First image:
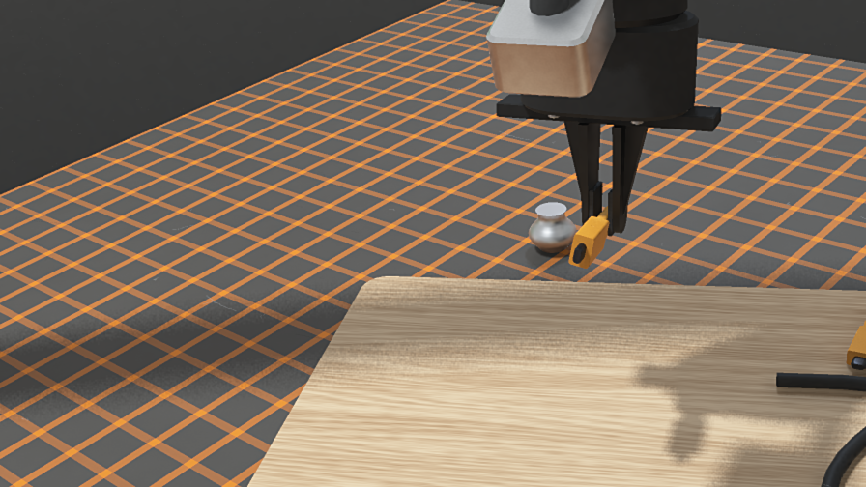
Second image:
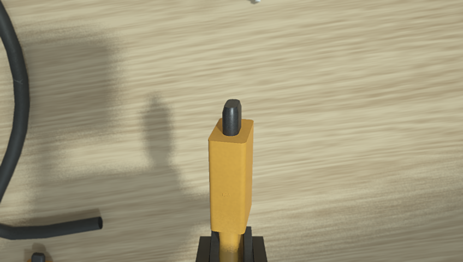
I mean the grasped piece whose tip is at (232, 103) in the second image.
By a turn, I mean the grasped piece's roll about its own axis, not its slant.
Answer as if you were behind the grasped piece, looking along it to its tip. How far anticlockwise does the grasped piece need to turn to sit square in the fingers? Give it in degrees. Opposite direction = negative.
-11
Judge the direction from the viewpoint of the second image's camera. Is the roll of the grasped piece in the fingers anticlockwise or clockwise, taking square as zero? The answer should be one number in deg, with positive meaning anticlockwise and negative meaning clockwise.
-11
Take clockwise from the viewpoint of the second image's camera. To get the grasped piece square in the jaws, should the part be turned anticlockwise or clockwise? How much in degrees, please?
Anticlockwise, 11°
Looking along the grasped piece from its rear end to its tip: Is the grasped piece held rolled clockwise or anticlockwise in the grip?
Anticlockwise
